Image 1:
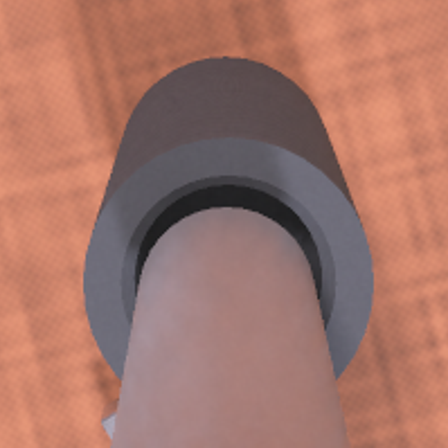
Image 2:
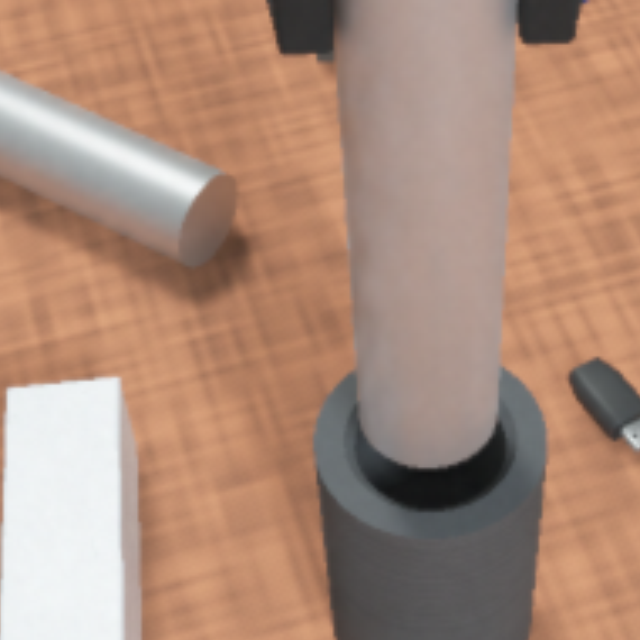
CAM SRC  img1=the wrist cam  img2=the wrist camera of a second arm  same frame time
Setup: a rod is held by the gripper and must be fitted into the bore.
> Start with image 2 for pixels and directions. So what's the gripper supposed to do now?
It's lined up and straight, so slide it straight in.
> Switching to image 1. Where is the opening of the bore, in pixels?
(228, 283)
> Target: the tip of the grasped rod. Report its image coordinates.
(226, 295)
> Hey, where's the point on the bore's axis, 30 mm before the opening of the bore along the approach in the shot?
(230, 364)
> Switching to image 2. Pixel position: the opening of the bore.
(430, 438)
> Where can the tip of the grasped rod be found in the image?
(428, 410)
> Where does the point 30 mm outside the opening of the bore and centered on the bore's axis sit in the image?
(429, 344)
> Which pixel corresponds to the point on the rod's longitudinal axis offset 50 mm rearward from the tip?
(426, 236)
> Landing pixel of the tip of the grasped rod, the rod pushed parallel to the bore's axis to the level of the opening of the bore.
(428, 434)
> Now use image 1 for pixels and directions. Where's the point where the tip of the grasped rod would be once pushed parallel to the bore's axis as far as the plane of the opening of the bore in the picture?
(226, 276)
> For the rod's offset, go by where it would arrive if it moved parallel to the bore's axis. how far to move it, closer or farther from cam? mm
farther, 1.1 mm
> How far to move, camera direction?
1.1 mm away from the camera.
